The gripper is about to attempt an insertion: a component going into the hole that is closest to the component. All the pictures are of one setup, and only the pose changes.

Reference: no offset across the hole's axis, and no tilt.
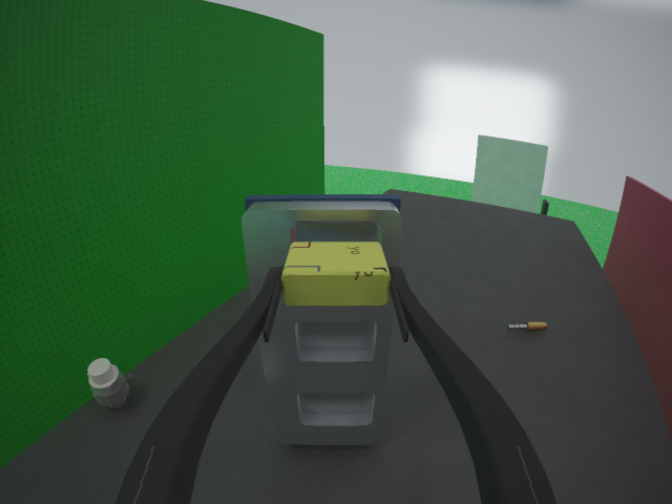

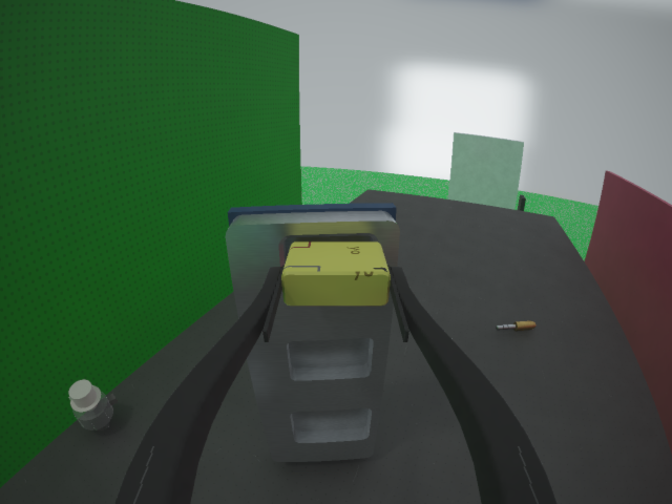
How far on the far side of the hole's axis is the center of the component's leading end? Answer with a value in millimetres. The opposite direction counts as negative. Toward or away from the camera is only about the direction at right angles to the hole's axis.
-1
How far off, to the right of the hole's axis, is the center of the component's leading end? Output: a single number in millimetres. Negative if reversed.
3
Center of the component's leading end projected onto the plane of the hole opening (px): (335, 252)

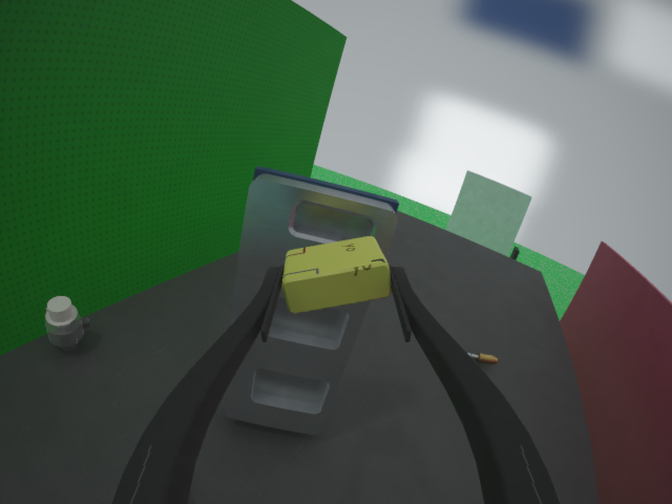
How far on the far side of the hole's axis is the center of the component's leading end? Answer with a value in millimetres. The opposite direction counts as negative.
4
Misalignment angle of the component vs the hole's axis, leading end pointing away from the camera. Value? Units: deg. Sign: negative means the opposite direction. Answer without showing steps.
1
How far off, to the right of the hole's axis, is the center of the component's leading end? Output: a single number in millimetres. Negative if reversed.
0
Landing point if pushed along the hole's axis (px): (333, 233)

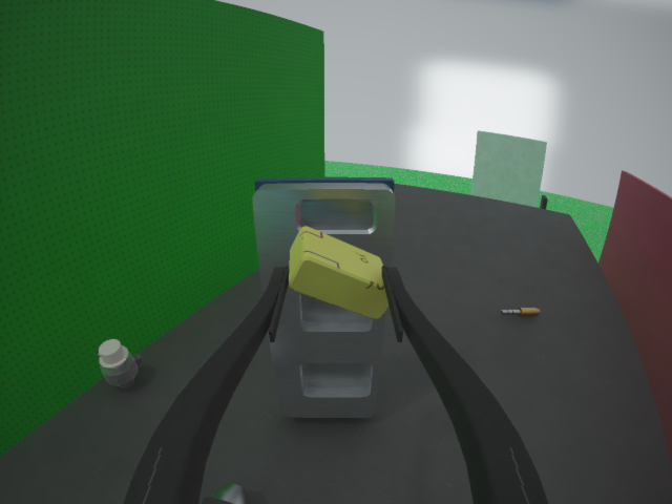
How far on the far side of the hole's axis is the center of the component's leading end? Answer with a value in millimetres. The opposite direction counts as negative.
3
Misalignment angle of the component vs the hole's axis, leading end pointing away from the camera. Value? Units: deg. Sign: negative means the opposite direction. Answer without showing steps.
-2
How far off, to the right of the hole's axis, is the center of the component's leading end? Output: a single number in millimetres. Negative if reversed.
0
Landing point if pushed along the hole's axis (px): (336, 221)

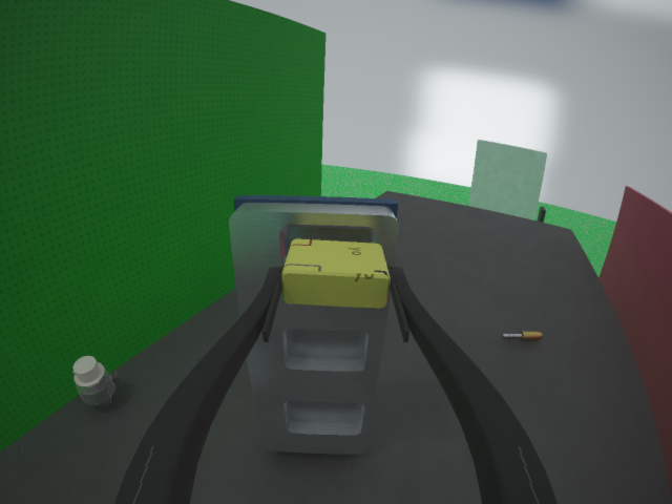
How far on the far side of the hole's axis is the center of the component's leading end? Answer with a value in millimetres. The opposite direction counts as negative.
1
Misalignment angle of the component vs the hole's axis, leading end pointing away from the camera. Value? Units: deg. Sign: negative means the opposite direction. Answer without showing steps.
-1
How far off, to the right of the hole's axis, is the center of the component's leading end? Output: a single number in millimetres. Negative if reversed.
4
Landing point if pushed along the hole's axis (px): (336, 247)

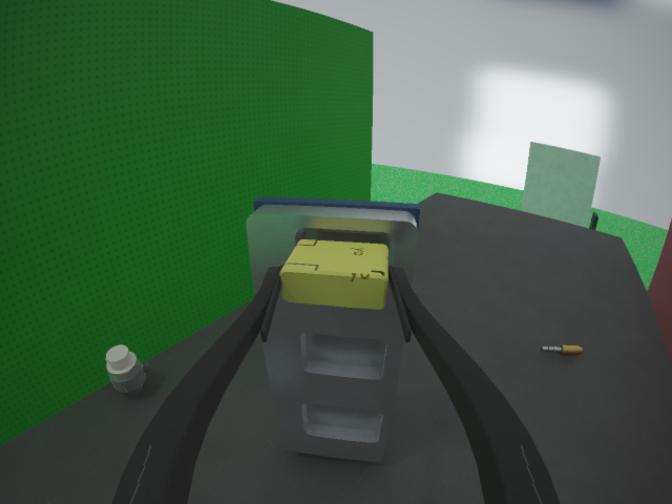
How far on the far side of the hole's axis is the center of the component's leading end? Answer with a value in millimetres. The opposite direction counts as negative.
1
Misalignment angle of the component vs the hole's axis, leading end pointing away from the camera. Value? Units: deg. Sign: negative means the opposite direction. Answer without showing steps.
0
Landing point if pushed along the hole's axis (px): (343, 252)
